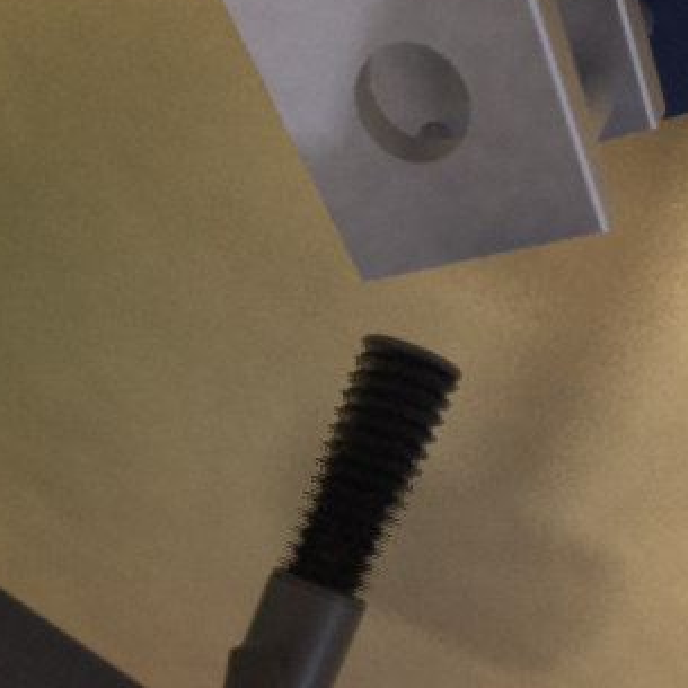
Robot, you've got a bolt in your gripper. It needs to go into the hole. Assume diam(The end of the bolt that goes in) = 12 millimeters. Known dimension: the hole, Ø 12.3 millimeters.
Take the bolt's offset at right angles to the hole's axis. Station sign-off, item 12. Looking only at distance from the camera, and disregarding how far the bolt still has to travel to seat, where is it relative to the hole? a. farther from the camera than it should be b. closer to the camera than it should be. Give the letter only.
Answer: a
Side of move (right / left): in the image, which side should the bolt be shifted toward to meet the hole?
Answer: Left
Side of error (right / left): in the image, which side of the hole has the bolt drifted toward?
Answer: Right
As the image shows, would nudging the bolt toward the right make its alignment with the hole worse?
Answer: Yes
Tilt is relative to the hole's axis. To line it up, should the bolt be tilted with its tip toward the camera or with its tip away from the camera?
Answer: Tilt it 33° with its tip away from the camera.
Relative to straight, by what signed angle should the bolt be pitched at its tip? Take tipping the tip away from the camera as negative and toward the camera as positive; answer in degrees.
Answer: -33°
